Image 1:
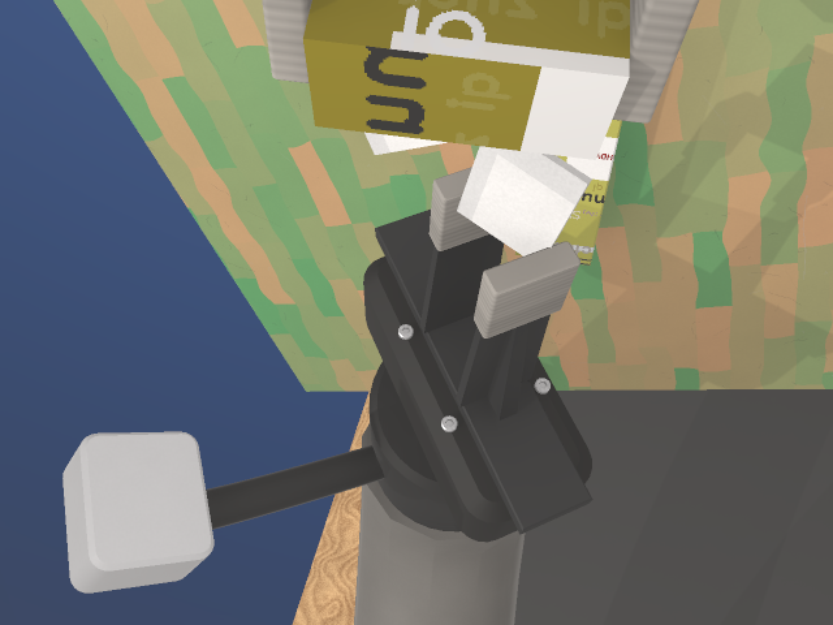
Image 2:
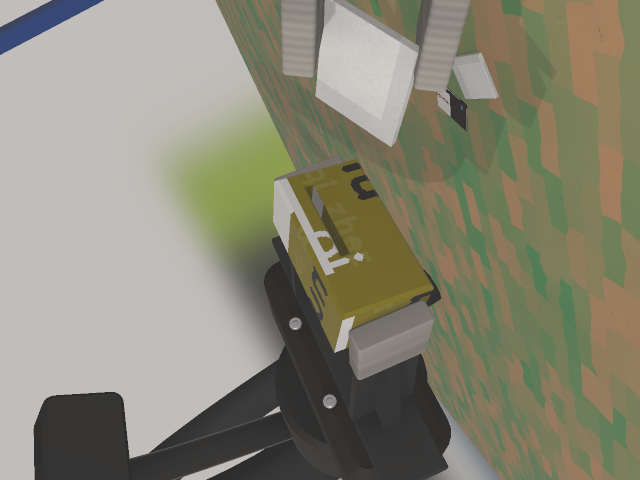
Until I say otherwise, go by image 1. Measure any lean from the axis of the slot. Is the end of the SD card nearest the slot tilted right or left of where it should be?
right

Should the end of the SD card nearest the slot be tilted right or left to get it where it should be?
left

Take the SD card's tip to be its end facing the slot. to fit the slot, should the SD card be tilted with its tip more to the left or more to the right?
left

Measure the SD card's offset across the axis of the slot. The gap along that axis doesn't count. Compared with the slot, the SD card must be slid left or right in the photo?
Left

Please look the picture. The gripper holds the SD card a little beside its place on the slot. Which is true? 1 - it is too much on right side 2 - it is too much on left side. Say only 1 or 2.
1

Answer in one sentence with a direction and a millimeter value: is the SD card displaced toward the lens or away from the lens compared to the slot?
It is displaced 12 mm away from the lens.

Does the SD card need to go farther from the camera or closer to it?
Closer to the camera, by 12 mm.

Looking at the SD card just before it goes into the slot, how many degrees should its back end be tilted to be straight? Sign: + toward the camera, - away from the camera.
-5°
